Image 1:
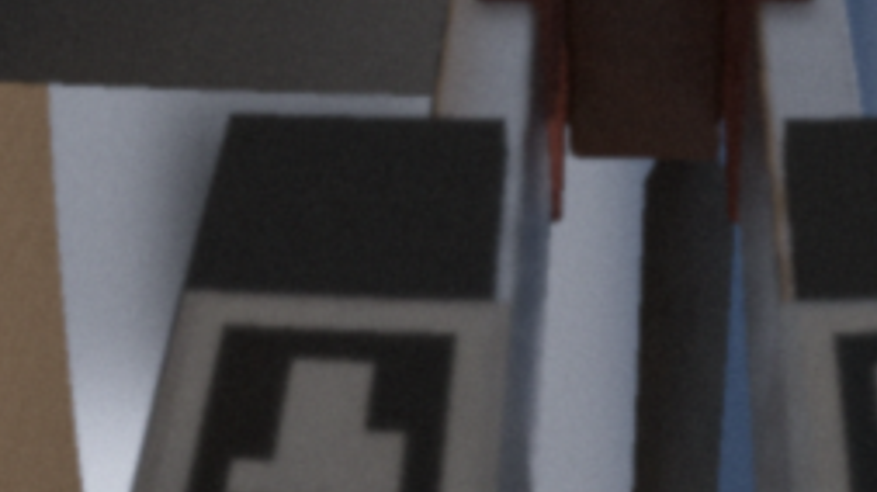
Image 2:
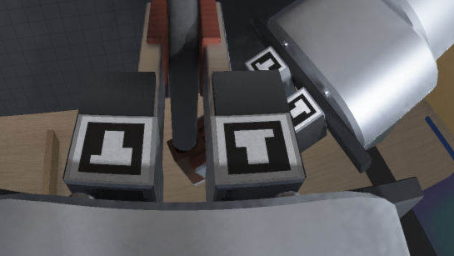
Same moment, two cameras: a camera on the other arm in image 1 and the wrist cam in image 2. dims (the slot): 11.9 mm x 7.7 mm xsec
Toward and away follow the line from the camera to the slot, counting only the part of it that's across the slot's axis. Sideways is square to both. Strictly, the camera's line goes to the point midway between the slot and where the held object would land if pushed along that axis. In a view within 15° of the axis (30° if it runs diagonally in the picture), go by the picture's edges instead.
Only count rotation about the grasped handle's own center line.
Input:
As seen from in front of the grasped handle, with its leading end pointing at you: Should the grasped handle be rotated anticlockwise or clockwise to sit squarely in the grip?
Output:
Clockwise

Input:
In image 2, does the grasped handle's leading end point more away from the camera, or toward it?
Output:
Away

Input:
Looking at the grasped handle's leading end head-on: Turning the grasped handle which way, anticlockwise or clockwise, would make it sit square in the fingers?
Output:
Clockwise

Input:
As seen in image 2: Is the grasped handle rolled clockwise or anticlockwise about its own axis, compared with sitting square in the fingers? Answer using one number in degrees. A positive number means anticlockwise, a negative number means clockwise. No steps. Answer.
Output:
-5.1
